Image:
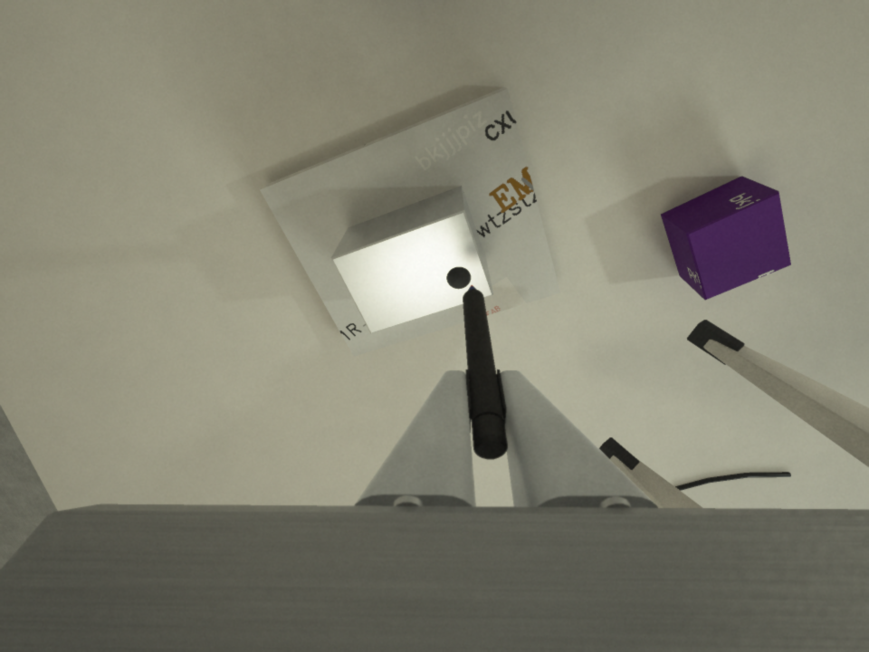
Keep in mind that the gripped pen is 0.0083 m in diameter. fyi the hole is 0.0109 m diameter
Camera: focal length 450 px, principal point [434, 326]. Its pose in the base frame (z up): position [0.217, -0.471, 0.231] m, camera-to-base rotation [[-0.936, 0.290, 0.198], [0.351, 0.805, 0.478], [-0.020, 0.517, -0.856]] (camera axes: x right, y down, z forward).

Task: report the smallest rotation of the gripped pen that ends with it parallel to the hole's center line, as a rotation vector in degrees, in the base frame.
[0, 0, 0]
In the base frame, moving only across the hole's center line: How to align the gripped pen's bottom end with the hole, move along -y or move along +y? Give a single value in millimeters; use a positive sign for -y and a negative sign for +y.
-0.7
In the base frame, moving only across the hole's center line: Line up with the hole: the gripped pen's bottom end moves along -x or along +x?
+x
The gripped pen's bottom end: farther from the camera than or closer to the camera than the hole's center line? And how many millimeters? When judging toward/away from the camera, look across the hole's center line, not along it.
closer, 2.0 mm
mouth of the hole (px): [458, 277]
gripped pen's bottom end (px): [471, 285]
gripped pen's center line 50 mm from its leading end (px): [479, 355]
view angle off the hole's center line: 25°
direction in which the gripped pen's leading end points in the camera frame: [0.02, -0.52, 0.86]
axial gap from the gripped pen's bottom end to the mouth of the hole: 12.7 mm
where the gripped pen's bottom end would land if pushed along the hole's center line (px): [470, 272]
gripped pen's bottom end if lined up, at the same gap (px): [459, 291]
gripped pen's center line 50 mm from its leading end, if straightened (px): [479, 355]
